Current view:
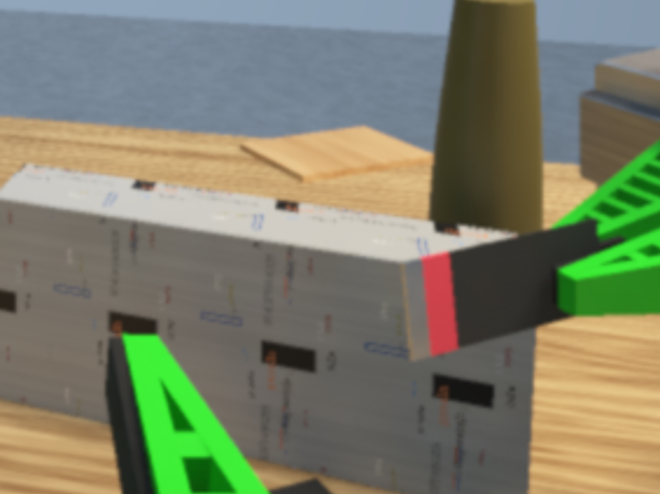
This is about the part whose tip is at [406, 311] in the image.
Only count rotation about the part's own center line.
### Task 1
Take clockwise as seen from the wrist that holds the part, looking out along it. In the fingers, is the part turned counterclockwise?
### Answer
no
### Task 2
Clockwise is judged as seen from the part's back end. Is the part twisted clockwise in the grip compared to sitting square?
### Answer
yes
